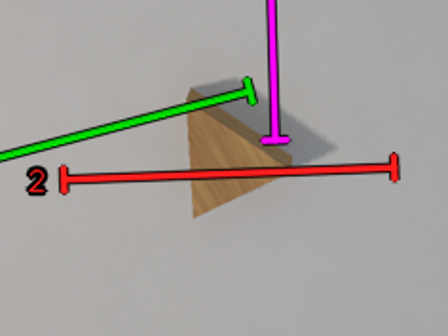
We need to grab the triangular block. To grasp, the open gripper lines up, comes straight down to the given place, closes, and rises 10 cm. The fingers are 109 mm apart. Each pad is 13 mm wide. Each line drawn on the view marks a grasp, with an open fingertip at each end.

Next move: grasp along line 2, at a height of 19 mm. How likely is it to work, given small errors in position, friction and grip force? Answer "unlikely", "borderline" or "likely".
unlikely
